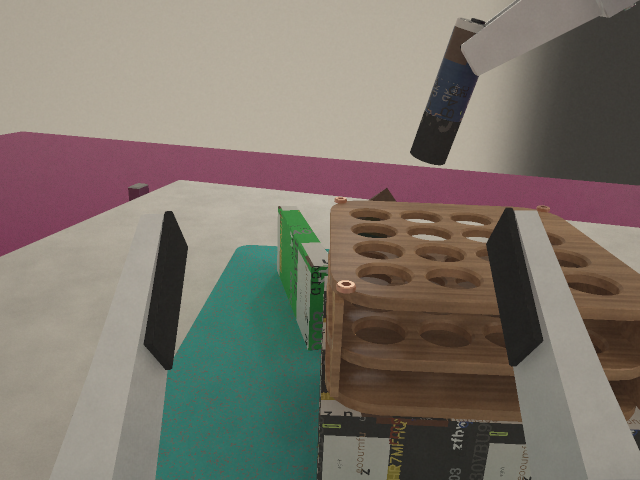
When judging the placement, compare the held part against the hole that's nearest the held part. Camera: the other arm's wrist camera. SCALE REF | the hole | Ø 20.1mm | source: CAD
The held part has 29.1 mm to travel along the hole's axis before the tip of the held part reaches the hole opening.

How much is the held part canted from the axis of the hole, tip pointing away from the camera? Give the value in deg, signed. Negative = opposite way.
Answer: 6

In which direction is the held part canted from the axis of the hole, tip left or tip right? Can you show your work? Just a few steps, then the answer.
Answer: Tip at [427, 158]
50 mm back along its center line: [464, 56]
If it were straight, that would be at [438, 51]
The difference has a component of 26.3 px right
At about 2.22 px/mm, that's 26.3 / 2.22 = 11.8 mm
Its upper end leans asin(11.8 / 50) = 14° that way, so its tip points left
So: Left
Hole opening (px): [420, 216]
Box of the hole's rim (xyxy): [400, 210, 440, 222]
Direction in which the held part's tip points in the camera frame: [-0.25, 0.85, 0.47]
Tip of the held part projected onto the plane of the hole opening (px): [421, 213]
